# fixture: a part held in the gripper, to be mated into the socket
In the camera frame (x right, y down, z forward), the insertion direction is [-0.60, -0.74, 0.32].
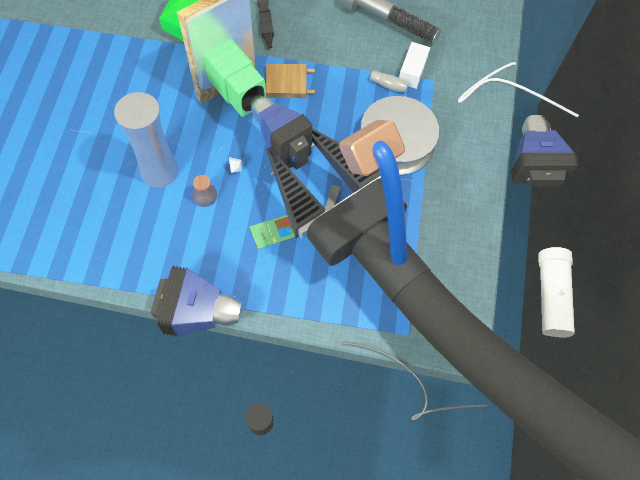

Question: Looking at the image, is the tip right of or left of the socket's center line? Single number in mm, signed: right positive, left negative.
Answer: 0.0
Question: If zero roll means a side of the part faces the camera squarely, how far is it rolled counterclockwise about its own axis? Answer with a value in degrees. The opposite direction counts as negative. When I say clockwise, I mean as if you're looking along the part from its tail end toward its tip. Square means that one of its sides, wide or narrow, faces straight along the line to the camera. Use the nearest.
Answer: -20
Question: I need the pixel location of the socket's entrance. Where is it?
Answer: (253, 98)
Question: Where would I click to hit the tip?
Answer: (256, 102)
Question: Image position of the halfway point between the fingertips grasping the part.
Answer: (286, 138)
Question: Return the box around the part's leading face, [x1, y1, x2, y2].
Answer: [250, 95, 261, 109]
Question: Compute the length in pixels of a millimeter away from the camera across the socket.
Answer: 0.5
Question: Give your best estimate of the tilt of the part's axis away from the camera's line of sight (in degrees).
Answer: 59
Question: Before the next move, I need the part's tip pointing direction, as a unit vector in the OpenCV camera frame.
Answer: [-0.60, -0.74, 0.32]
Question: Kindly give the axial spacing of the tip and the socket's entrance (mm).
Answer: 5.5
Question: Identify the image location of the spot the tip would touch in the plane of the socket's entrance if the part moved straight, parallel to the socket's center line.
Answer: (253, 98)
